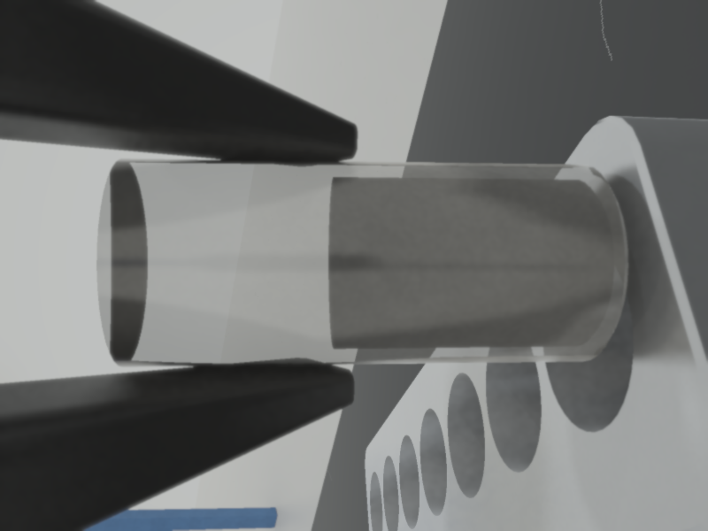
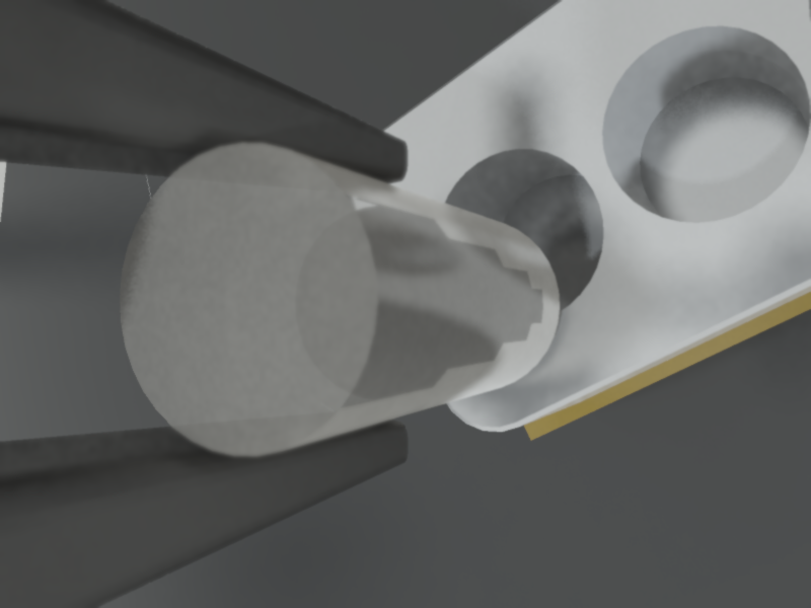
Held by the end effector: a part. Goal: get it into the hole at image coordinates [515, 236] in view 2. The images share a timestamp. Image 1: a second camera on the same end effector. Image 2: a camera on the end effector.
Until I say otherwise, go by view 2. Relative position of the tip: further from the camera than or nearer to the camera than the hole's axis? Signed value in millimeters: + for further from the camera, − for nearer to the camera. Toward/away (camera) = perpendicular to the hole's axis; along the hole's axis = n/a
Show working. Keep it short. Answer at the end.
View 2: tip at [476, 304], hole at [515, 236]
View 1: tip at [585, 262], hole at [581, 335]
Let g be the gap along the axis, d the offset away from view 2's camera, and s the offset downward in view 2
s ≈ 10.7 mm
In view 2 it looks 3.2 mm out along the axis: 0.35 g + 0.93 d - 0.12 s = 3.2
In view 1 it looks -0.8 mm out along the axis: 0.89 g - 0.44 d - 0.11 s = -0.8
Solving: g = 2.4 mm, d = 3.9 mm
Answer: 3.9
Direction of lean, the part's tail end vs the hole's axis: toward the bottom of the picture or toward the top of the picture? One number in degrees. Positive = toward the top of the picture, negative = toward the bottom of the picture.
1
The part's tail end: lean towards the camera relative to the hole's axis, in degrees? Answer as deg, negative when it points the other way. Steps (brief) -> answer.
If it were straight, the part would be seen about 23° from end-on
It's seen about 19° from end-on
Its tail end leans 23 - 19 = 4° nearer to the camera, so its tip points further from the camera
Answer: 4
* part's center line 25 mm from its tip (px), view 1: [393, 262]
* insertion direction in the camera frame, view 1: [0.99, 0.01, 0.14]
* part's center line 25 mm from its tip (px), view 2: [406, 303]
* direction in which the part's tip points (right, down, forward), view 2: [0.42, 0.01, 0.91]
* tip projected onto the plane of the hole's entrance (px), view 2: [482, 304]
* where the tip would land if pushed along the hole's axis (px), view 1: [602, 262]
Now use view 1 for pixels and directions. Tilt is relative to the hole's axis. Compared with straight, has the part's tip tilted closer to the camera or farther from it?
Closer to the camera.
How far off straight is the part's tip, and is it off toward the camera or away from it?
3°, toward the camera
